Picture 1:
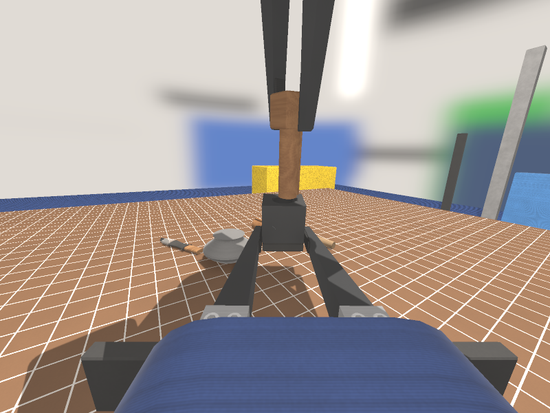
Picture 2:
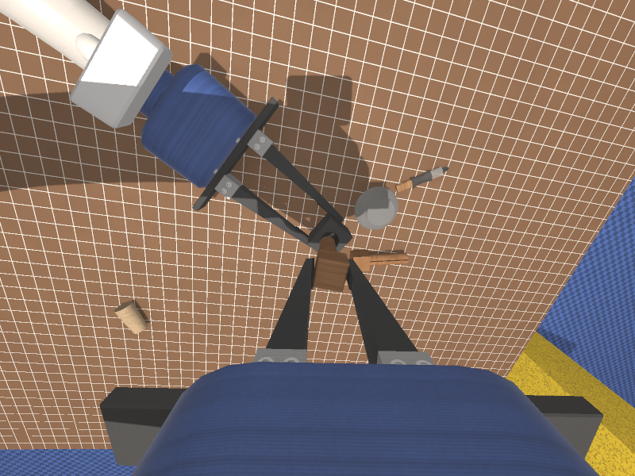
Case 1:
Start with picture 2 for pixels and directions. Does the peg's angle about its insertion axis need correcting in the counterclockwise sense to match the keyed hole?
No.
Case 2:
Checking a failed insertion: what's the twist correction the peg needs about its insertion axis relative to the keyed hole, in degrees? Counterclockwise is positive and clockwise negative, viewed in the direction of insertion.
-29°
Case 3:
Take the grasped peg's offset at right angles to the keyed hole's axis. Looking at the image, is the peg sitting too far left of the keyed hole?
Yes
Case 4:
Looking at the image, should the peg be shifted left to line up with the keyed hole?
No
